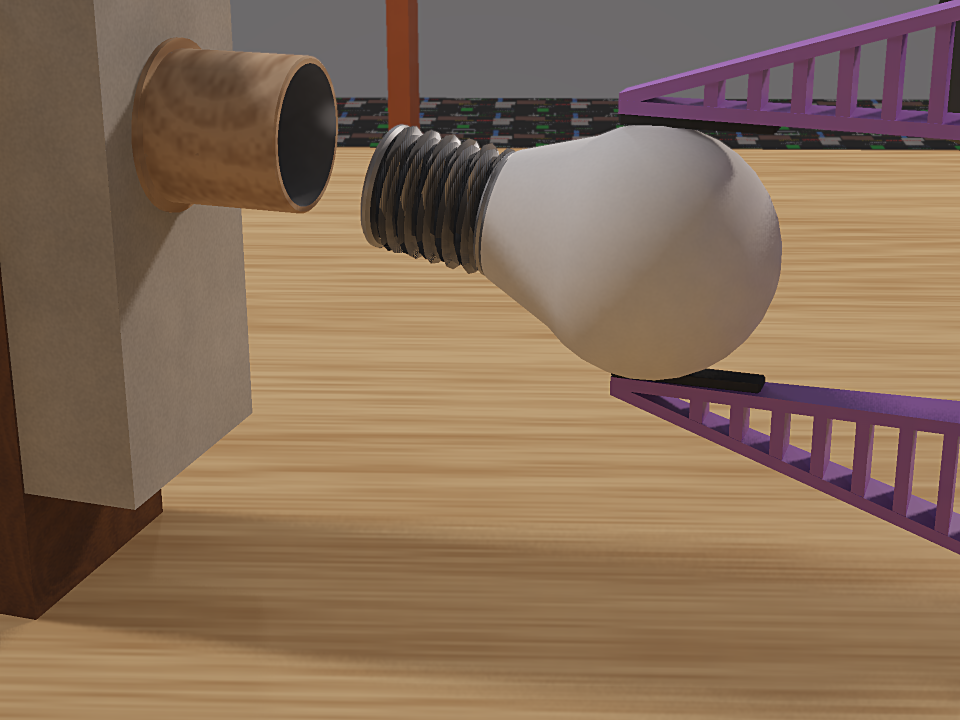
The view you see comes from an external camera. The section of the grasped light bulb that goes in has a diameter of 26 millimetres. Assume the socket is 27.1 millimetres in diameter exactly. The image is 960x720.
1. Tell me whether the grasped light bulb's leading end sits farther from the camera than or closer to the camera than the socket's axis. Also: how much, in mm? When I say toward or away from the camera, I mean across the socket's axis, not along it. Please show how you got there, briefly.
Leading end at (386, 185), socket at (307, 135)
Gap along the axis ≈ 9.0 mm
Pushed straight in, it lands at (344, 181)
Its miss has a component of 39.7 px farther from the camera
Scale that way ≈ 2.01 px/mm
Offset = 39.7 / 2.01 = 19.8 mm
Answer: farther, 19.8 mm
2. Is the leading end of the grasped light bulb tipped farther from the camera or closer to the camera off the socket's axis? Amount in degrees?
farther, 1 deg
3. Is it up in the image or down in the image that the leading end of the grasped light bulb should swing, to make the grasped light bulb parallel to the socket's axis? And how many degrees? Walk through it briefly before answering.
Leading end at (386, 185)
50 mm back along its center line: (622, 244)
If it were straight, that would be at (630, 205)
The difference has a component of 39.8 px down in the image
At about 5.25 px/mm, that's 39.8 / 5.25 = 7.6 mm
Its tail end leans asin(7.6 / 50) = 9° that way, so its leading end points up in the image
Answer: down, 9 deg
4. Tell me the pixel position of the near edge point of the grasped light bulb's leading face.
(363, 183)
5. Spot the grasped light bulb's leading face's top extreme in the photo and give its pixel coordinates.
(398, 127)
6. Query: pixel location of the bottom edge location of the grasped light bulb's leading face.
(373, 242)
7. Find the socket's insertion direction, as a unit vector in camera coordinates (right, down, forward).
[-0.95, -0.11, 0.30]
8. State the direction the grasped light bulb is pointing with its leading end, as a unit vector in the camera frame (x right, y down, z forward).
[-0.92, -0.26, 0.29]
